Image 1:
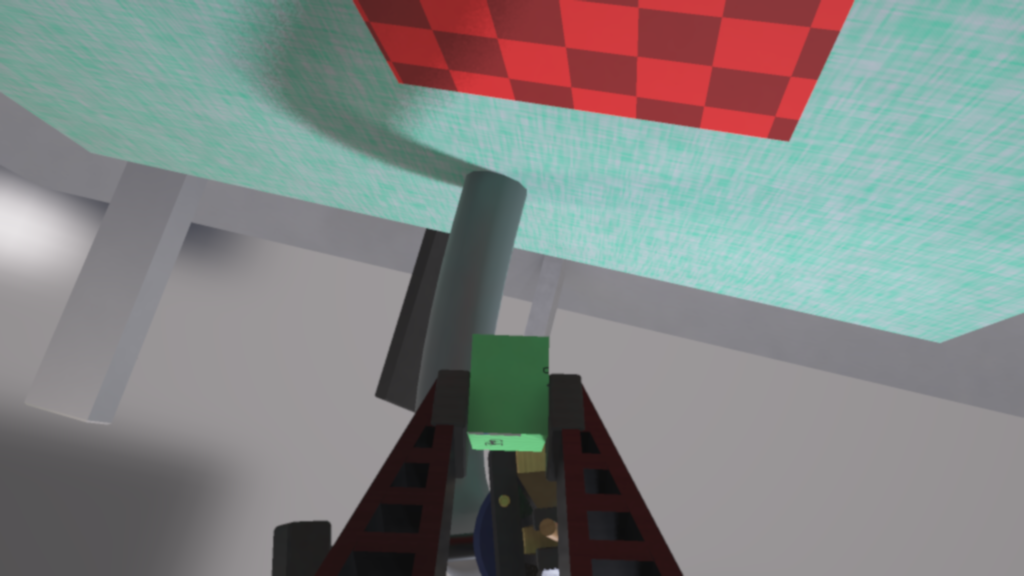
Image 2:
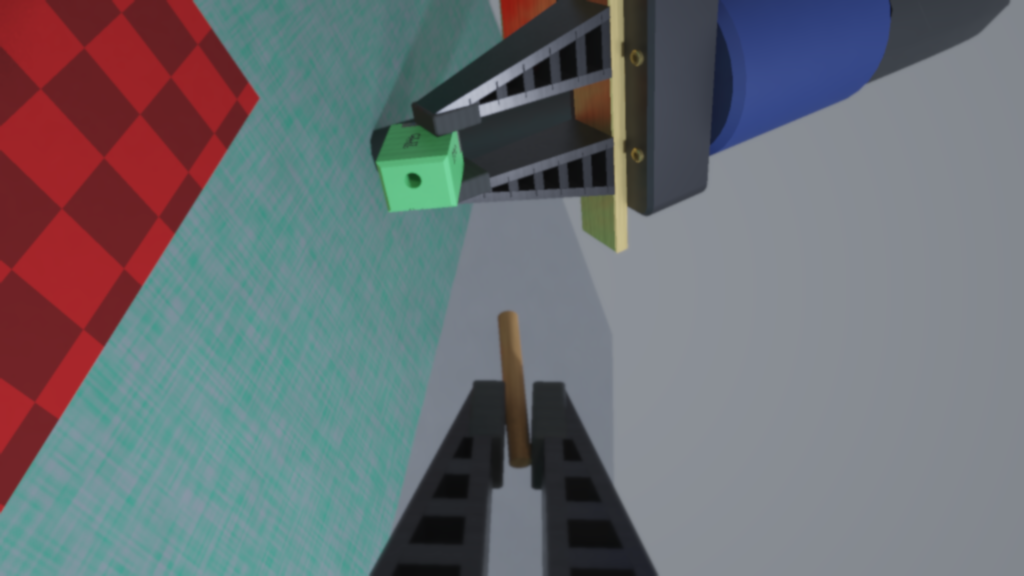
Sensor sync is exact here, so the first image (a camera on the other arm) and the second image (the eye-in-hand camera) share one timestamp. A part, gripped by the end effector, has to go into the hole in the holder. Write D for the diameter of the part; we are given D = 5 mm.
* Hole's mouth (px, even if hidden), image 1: (500,405)
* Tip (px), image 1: (547,527)
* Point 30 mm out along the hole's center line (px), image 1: (501,424)
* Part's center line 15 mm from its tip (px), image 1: (556,532)
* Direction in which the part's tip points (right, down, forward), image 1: [-0.23, -0.41, -0.88]
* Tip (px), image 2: (507,317)
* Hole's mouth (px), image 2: (412,180)
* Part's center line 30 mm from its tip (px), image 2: (517,425)
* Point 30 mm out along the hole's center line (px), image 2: (396,234)
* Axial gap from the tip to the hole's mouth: 48.4 mm
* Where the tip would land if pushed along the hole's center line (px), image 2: (512,217)
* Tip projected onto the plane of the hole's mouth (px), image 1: (559,522)
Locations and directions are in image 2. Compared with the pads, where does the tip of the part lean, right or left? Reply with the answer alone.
Left
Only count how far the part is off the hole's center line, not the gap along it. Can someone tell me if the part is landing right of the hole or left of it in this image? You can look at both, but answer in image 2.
It's landing right of it.
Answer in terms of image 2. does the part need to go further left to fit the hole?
yes
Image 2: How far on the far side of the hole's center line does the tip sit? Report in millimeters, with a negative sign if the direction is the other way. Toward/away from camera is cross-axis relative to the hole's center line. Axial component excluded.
6.4
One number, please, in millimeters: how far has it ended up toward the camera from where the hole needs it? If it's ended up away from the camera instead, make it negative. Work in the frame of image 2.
-6.4 mm
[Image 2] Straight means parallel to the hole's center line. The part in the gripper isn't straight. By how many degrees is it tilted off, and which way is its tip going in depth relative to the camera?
12°, tip toward the camera
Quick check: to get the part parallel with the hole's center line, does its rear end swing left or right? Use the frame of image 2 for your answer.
Left
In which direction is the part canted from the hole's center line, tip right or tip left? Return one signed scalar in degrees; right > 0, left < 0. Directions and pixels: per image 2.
-8
